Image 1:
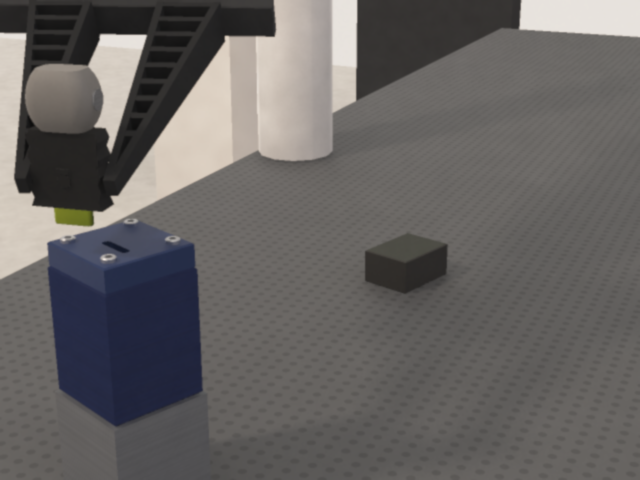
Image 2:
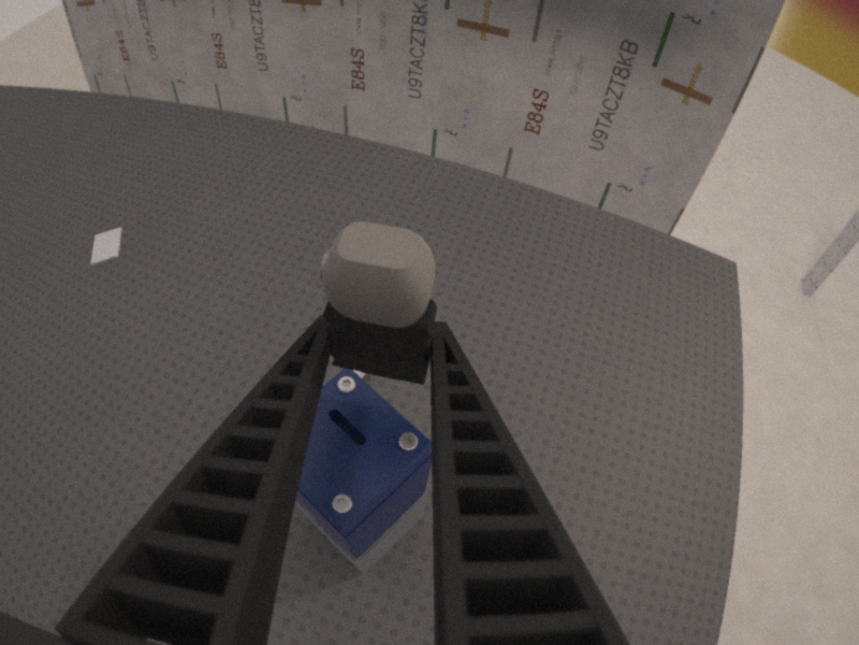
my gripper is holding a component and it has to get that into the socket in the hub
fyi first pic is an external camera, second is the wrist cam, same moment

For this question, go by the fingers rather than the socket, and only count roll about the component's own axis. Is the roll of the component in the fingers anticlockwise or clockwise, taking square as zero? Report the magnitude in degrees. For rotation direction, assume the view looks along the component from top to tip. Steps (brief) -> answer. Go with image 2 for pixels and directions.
Across its tip, its midline runs from (359, 368) to (404, 377)
Square in the fingers, that would run from (358, 371) to (404, 374)
So it's rolled about 10° clockwise
Answer: Clockwise, 10°

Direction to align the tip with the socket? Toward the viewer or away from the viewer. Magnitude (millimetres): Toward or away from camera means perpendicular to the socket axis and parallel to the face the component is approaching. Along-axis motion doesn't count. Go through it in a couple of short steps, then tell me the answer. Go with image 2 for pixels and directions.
Image 2: tip at (381, 372), socket at (347, 426)
Image 1: tip at (74, 224), socket at (115, 246)
Let g be the gap along the axis, d the offset away from image 2's camera, and s the offset to the right in image 2
s ≈ 12.1 mm
In image 2 it looks 13.4 mm out along the axis: 0.39 g + 0.92 d - 0.09 s = 13.4
In image 1 it looks 8.8 mm out along the axis: 0.94 g - 0.34 d + 0.04 s = 8.8
Solving: g = 12.6 mm, d = 10.4 mm
Answer: Toward, 10.4 mm

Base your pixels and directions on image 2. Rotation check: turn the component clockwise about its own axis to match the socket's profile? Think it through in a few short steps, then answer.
Across its tip, its midline runs from (359, 368) to (404, 377)
Matched to the socket, that would run from (365, 358) to (398, 387)
So it's rolled about 32° anticlockwise
Answer: Yes

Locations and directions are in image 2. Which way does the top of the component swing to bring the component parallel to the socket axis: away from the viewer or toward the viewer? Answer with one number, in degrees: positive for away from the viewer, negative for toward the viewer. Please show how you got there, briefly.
If it were straight, the component would be seen about 29° from end-on
It's seen about 29° from end-on
Its top leans 29 - 29 = 0°
Answer: 0

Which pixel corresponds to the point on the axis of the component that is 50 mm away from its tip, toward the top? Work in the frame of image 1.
(62, 79)

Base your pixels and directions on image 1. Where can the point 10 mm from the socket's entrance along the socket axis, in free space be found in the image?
(113, 220)

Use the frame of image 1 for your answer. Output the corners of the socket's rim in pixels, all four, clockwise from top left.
(100, 242), (108, 240), (131, 251), (123, 253)

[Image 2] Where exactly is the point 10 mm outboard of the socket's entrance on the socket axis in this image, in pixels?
(344, 413)

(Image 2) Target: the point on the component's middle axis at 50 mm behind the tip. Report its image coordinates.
(378, 256)

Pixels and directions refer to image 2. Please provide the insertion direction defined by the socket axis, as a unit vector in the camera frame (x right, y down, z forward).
[-0.07, 0.57, 0.82]

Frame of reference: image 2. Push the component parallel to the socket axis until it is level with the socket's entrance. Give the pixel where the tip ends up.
(382, 392)

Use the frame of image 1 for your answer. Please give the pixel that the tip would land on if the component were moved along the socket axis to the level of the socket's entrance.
(77, 258)
